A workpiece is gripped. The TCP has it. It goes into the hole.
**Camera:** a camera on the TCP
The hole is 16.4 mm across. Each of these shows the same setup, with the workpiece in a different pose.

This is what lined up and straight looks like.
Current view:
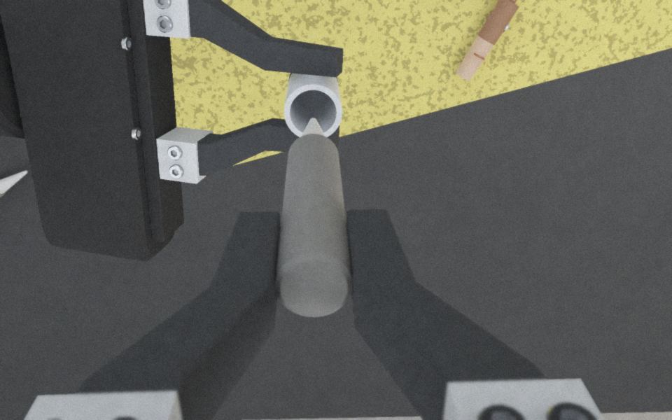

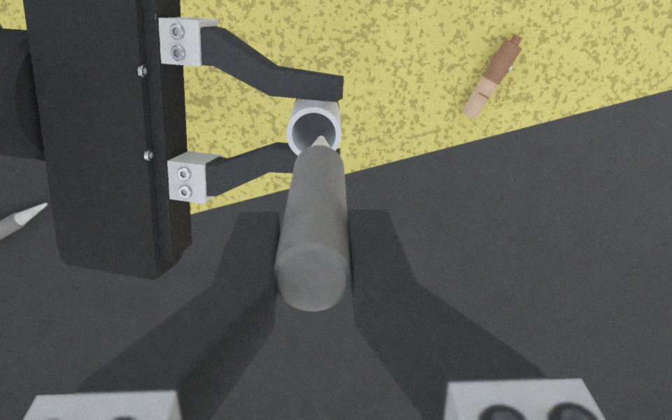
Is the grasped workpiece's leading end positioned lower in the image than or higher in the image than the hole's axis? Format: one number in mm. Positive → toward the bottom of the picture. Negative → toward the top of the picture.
-3
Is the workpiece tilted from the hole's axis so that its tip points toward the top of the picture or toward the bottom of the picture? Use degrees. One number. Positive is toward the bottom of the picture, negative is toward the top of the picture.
0
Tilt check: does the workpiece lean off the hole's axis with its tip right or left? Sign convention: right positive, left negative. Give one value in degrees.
0

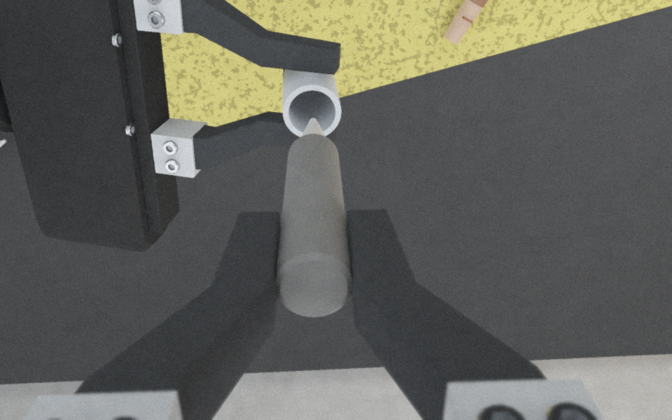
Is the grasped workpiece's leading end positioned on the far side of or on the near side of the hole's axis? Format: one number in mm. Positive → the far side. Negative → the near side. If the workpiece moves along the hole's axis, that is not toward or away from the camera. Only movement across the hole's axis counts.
0
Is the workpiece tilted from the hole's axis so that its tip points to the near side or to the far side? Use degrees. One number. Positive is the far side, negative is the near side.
6
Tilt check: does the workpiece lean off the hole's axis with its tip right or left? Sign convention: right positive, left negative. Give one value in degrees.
2

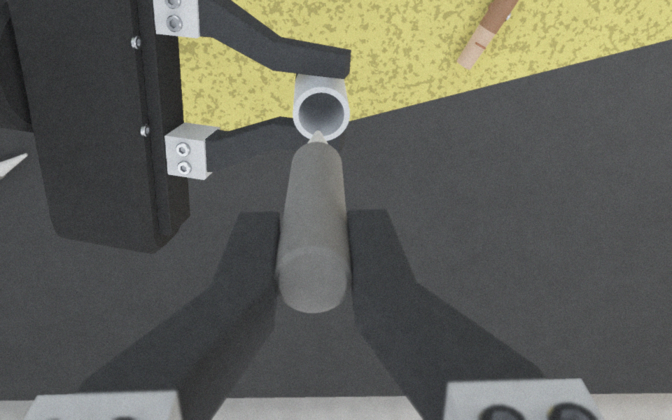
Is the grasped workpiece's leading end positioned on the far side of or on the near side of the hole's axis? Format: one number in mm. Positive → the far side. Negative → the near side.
2
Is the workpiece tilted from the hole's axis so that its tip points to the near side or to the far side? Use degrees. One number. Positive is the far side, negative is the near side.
6
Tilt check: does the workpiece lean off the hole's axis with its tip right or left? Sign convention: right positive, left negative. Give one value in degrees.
1

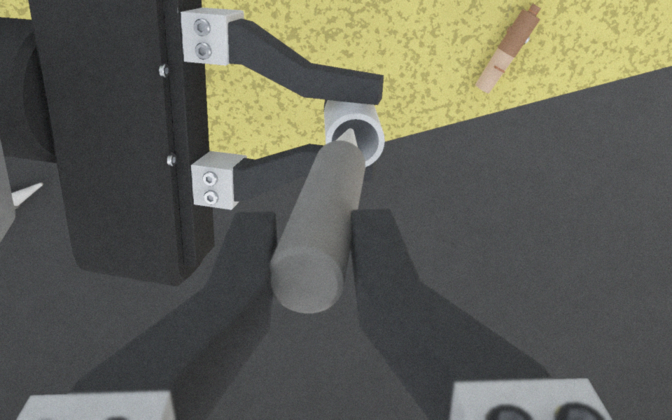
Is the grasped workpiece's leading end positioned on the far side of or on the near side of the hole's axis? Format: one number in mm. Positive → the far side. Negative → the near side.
-5
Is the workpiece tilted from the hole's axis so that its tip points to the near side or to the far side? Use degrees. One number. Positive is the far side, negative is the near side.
4
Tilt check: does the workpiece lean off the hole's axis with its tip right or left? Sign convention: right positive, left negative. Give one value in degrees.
8

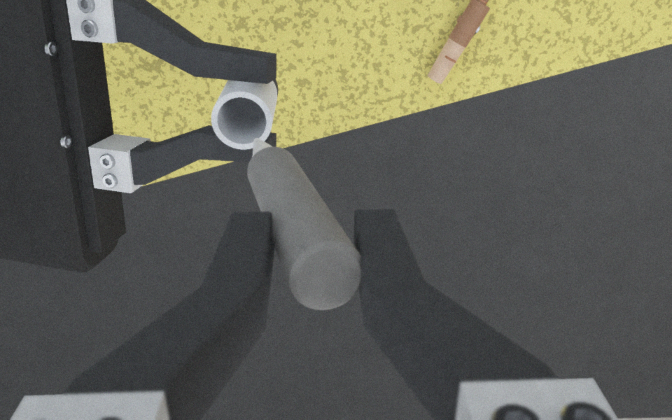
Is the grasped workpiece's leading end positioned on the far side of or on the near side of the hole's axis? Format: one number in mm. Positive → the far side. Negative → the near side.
4
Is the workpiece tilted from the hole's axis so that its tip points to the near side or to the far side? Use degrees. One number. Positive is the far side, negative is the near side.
9
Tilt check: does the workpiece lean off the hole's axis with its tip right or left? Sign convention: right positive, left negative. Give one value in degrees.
-11

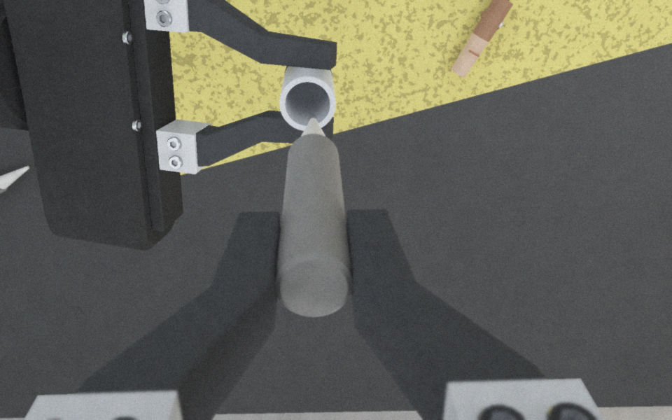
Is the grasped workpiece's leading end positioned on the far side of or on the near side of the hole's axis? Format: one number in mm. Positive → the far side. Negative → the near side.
1
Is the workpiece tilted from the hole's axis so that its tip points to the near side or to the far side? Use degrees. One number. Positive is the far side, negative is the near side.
0
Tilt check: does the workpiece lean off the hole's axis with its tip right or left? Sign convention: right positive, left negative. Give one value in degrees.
0

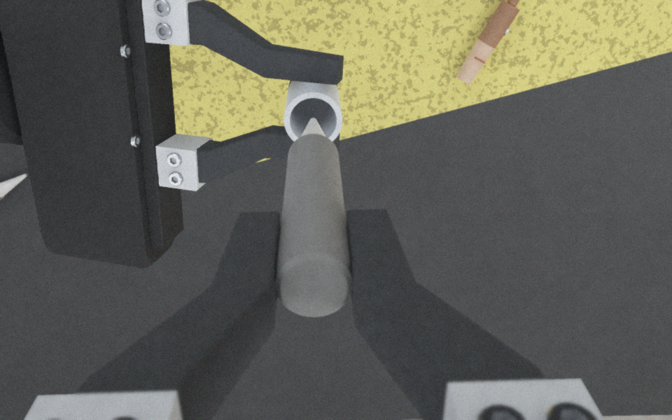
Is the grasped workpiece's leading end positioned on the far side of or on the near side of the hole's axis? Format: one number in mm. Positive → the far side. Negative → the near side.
-2
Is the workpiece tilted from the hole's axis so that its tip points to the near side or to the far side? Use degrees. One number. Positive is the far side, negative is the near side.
0
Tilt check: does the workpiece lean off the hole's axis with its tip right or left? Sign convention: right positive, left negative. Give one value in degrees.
0
